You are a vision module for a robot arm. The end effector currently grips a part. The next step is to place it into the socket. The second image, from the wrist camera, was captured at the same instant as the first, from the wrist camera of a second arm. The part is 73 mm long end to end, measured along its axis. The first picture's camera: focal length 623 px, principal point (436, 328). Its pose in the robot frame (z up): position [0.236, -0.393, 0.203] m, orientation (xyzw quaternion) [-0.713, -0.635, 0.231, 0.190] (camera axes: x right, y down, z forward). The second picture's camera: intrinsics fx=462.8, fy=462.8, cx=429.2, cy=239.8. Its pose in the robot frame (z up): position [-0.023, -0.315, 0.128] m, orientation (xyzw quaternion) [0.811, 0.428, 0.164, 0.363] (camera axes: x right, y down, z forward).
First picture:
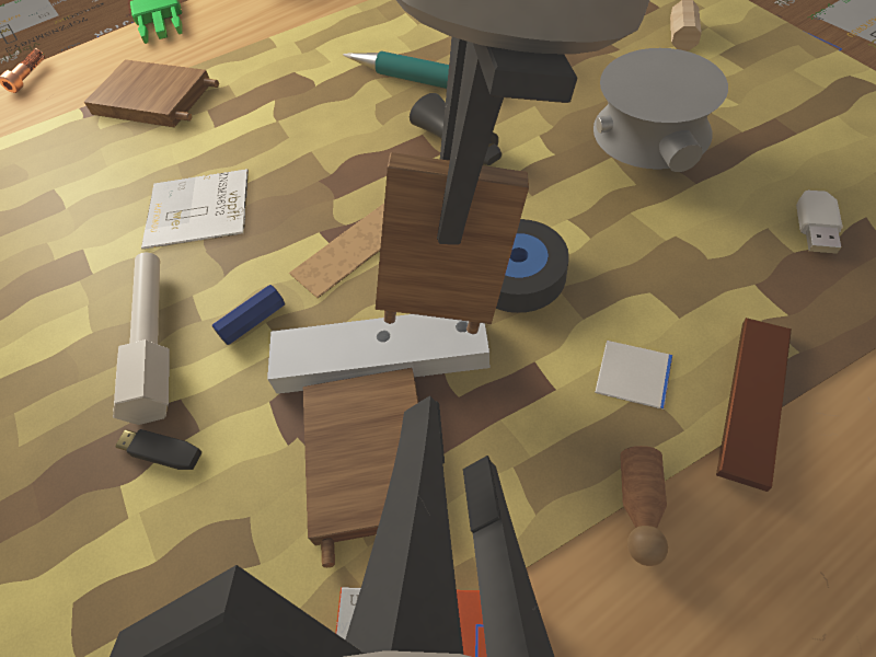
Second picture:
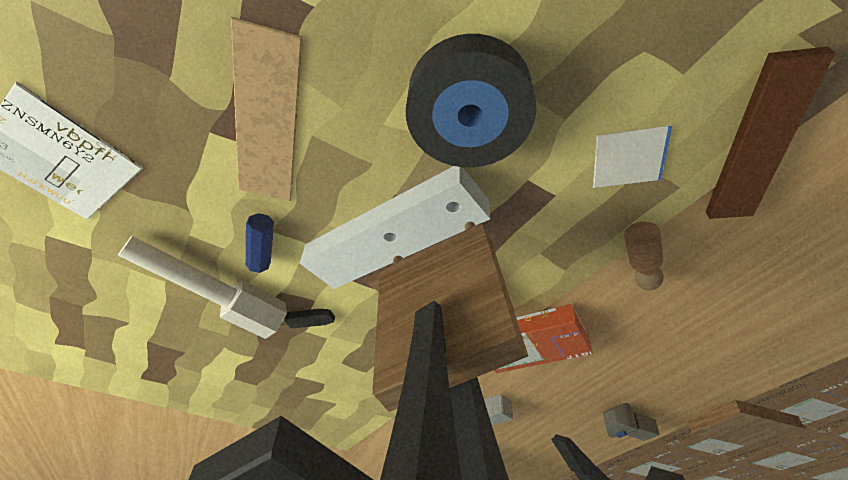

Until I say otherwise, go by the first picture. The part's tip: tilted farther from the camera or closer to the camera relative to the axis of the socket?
Closer

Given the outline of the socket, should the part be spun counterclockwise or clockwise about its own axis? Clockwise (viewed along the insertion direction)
Counterclockwise

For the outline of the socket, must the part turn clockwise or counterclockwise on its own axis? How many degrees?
7.9 deg counterclockwise

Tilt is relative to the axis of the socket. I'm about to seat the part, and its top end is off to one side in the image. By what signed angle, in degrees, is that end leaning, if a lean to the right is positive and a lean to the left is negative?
14.0°

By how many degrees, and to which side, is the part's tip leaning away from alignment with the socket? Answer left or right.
14.0 degrees, left

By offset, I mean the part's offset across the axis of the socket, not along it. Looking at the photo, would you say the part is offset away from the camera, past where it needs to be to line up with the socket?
No

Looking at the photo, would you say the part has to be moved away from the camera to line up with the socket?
Yes

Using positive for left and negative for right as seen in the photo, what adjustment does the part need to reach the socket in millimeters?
+3.6 mm

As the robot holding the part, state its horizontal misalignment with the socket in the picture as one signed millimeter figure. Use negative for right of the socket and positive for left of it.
-3.6 mm

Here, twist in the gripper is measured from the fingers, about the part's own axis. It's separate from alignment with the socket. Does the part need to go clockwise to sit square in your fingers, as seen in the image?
No

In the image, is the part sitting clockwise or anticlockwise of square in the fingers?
clockwise
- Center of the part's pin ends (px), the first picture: (431, 326)
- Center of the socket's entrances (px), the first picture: (423, 331)
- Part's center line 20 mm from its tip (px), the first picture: (437, 289)
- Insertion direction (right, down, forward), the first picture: [0.09, 0.56, 0.82]
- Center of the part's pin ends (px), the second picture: (433, 242)
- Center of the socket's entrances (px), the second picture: (420, 222)
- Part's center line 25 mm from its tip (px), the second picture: (437, 278)
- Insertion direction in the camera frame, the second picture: [0.04, -0.73, 0.68]
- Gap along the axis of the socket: 10.0 mm
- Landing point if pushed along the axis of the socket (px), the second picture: (434, 225)
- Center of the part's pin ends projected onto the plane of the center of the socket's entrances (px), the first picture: (433, 339)
